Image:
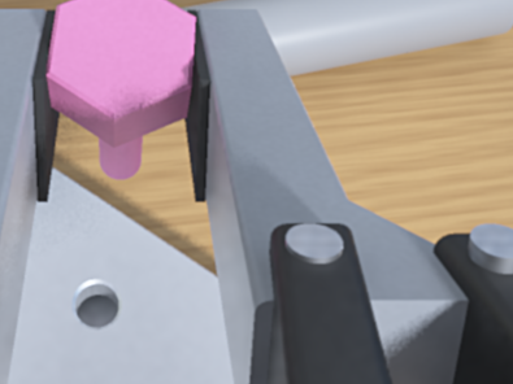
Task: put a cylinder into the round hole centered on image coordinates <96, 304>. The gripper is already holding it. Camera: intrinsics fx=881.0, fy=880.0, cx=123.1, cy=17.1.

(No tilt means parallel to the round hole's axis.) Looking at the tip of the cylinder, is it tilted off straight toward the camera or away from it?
Away

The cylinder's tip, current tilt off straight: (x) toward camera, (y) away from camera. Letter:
y

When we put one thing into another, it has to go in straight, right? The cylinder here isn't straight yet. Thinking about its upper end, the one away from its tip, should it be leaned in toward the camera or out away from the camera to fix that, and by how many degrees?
Out away from the camera, 3.5 degrees.

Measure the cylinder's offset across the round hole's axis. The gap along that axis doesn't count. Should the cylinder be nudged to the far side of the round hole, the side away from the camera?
No

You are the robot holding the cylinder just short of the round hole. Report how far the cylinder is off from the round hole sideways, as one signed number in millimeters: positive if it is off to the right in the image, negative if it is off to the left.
+4.9 mm
